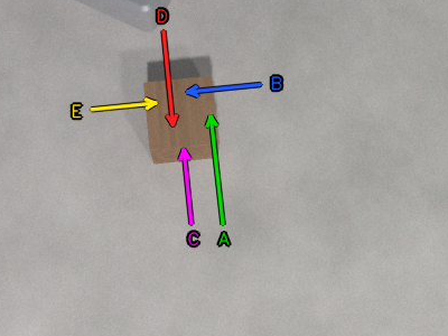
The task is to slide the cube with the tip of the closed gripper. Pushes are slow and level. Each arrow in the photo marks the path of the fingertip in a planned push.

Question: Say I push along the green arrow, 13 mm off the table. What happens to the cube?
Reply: It slides, and turns counterclockwise by about 65° (seen from above).
